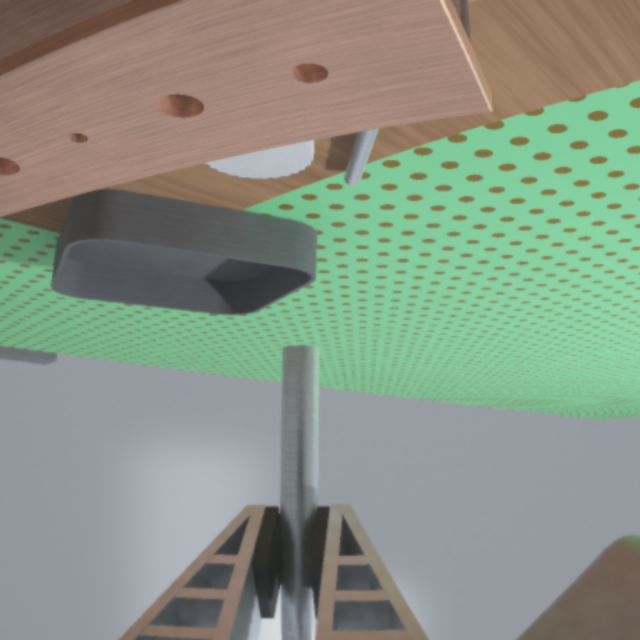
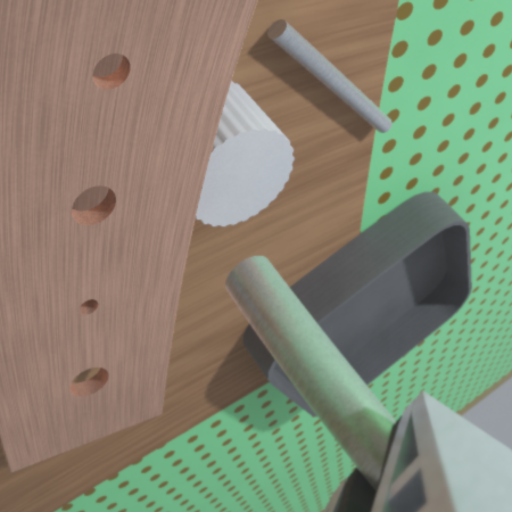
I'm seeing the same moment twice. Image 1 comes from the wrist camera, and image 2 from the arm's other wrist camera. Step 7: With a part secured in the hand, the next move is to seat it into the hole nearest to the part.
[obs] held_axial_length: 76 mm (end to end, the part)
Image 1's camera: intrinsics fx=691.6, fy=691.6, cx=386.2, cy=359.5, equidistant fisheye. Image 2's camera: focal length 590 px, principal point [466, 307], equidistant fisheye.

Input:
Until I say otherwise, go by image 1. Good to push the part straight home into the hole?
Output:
Yes. It's lined up and straight, so guide it straight in.
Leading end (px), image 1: [301, 348]
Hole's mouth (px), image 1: [309, 73]
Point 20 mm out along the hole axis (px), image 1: [305, 156]
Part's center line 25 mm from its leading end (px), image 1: [299, 484]
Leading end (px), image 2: [247, 275]
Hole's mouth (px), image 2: [111, 71]
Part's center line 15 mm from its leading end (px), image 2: [308, 357]
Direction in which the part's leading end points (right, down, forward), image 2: [-0.65, -0.70, 0.30]
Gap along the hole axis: 59.0 mm
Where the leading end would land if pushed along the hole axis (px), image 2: [113, 70]
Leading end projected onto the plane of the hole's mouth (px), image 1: [311, 73]
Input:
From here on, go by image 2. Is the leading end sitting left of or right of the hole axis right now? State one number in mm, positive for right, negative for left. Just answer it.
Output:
0.4
